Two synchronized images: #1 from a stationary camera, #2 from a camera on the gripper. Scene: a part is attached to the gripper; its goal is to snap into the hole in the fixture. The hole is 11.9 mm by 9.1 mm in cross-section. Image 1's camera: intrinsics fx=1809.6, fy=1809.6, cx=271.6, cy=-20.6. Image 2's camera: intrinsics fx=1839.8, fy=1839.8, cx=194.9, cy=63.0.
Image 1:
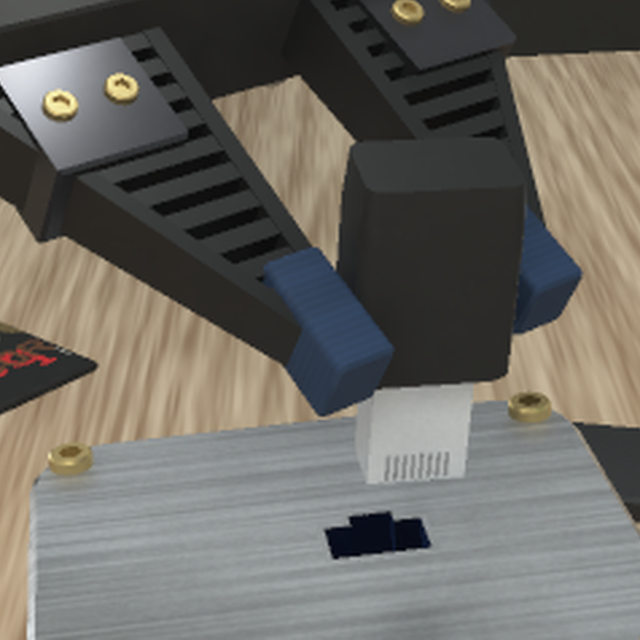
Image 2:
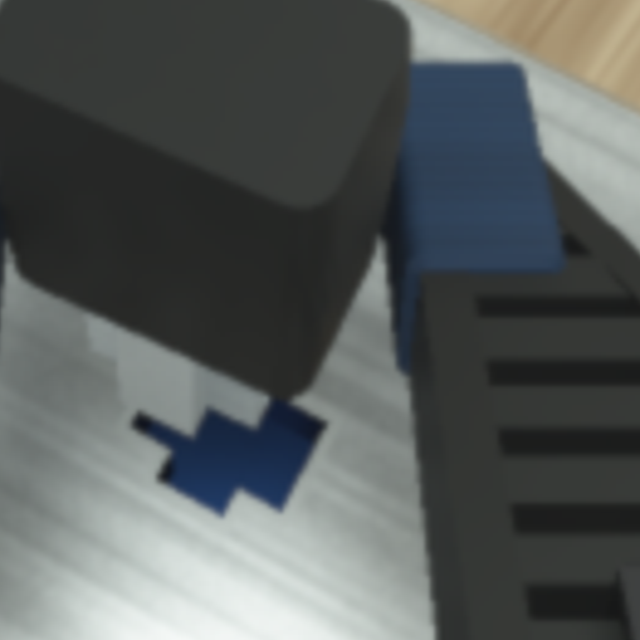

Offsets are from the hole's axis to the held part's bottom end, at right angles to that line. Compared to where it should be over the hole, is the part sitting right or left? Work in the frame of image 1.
right
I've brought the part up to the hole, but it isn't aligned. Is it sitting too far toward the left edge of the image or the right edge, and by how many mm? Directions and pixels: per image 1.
The right edge, 4 mm
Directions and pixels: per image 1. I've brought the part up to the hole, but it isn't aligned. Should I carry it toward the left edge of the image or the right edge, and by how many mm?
The left edge, 4 mm
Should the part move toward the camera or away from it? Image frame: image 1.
away
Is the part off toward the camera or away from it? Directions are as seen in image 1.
toward
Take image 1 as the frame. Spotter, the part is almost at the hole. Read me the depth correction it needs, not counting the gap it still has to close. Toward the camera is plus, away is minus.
-2 mm
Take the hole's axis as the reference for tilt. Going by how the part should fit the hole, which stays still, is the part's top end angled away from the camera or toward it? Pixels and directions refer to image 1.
The top end is angled 9 degrees toward the camera.
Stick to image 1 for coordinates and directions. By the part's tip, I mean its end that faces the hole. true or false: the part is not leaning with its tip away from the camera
false
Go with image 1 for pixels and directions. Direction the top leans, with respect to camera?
Toward the camera.
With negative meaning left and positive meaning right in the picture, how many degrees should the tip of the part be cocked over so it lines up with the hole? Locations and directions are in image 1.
6°
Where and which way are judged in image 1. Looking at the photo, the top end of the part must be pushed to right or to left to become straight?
left
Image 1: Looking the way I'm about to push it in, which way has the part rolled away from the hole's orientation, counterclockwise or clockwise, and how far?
Counterclockwise, 3°.
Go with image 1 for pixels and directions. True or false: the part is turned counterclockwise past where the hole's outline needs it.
True
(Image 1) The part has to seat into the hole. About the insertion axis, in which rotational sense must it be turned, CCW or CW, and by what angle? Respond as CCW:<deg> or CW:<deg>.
CW:3
